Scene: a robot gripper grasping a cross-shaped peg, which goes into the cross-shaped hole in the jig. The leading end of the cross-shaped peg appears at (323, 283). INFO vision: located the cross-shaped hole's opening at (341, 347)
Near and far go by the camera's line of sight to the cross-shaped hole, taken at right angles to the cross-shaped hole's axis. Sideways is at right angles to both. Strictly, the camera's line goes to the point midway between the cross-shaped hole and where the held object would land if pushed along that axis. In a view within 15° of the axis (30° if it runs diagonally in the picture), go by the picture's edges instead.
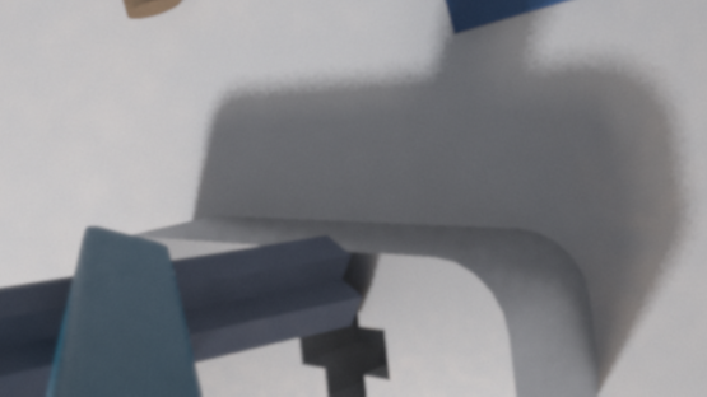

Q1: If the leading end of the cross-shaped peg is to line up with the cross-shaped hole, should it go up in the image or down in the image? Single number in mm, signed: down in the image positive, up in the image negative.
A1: 10.9

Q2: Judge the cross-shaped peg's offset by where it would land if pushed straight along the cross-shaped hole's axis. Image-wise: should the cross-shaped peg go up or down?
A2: Down

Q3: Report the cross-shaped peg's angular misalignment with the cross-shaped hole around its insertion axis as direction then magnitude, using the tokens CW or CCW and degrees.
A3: CW 31

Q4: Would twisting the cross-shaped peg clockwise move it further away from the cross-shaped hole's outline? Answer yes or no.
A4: Yes

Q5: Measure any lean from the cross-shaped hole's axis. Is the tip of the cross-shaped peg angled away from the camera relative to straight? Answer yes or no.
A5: no

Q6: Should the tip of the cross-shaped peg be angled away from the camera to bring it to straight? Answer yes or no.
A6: yes

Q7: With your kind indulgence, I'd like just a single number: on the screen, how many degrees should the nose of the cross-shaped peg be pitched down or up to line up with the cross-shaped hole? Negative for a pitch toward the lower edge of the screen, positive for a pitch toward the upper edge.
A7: +5°
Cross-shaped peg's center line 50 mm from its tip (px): (89, 329)
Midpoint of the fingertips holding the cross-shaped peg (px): (108, 294)

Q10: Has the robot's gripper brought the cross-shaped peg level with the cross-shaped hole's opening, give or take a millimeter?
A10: Yes
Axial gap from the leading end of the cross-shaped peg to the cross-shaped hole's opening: 1.0 mm
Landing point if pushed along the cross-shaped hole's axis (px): (327, 281)
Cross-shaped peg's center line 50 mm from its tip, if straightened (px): (109, 353)
